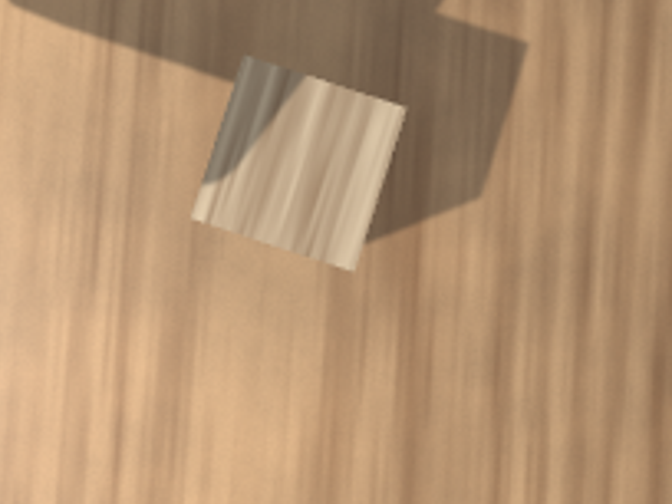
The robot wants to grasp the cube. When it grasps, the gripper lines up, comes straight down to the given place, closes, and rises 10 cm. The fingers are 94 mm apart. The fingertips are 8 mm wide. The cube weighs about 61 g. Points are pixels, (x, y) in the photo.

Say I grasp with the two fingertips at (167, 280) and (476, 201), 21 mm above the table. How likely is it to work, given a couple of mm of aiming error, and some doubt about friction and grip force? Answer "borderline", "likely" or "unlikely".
unlikely
